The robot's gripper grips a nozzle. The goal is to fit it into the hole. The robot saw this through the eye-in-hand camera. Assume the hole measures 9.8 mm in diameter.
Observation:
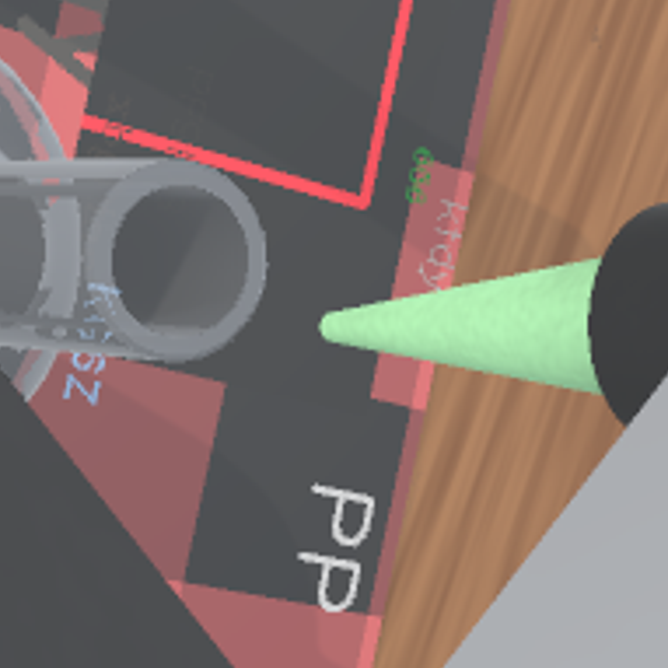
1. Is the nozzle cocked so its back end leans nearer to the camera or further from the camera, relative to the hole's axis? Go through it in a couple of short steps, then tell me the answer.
If it were straight, the nozzle would be seen about 33° from end-on
It's seen about 39° from end-on
Its back end leans 39 - 33 = 6° further from the camera, so its tip points nearer to the camera
So: further
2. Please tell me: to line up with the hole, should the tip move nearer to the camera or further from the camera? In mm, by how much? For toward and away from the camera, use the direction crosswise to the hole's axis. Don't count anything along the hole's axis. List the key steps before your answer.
Tip at [332, 327], hole at [181, 261]
Gap along the axis ≈ 19.3 mm
Pushed straight in, it lands at [164, 315]
Its miss has a component of 13.1 px nearer to the camera
Scale that way ≈ 14.11 px/mm
Offset = 13.1 / 14.11 = 0.9 mm
So: further, 0.9 mm
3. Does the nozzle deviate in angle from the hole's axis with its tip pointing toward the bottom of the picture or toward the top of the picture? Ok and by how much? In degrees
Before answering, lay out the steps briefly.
Tip at [332, 327]
20 mm back along its center line: [568, 326]
If it were straight, that would be at [535, 341]
The difference has a component of 17.2 px toward the top of the picture
At about 18.28 px/mm, that's 17.2 / 18.28 = 0.9 mm
Its back end leans asin(0.9 / 20) = 3° that way, so its tip points toward the bottom of the picture
So: down, 3°
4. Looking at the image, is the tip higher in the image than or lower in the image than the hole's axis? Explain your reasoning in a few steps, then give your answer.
Tip at [332, 327], hole at [181, 261]
Gap along the axis ≈ 19.3 mm
Pushed straight in, it lands at [164, 315]
Its miss has a component of 55.2 px toward the bottom of the picture
Scale that way ≈ 15.66 px/mm
Offset = 55.2 / 15.66 = 3.5 mm
So: lower
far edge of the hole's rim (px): [248, 265]
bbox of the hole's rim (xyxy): [111, 184, 248, 337]
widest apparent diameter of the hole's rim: 152 px
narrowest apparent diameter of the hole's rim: 136 px
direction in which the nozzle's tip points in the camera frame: [-0.79, 0.00, 0.61]
